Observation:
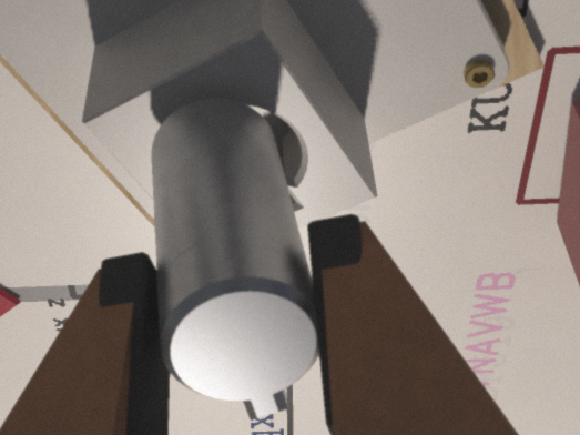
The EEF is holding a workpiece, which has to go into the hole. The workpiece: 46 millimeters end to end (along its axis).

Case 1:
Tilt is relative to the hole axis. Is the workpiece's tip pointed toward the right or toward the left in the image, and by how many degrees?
Toward the left, 5.1°
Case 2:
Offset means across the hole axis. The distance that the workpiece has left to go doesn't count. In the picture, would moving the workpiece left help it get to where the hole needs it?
No
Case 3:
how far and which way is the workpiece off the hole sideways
3.5 mm left
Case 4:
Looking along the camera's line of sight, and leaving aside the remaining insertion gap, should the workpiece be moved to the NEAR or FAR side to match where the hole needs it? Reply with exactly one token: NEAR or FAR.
FAR
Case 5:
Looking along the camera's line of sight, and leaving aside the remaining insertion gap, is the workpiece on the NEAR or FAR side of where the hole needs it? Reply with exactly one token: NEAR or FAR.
NEAR
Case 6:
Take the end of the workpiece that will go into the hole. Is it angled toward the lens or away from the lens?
Away from the lens
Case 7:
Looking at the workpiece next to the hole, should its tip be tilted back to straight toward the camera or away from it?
Its tip should be tilted back toward the camera.
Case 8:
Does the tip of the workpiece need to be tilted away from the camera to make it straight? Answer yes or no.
no
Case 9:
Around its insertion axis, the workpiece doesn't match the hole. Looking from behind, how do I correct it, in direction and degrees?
Counter-clockwise by 16.3°
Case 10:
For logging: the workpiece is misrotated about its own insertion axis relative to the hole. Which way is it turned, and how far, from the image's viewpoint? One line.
clockwise 16.3 degrees
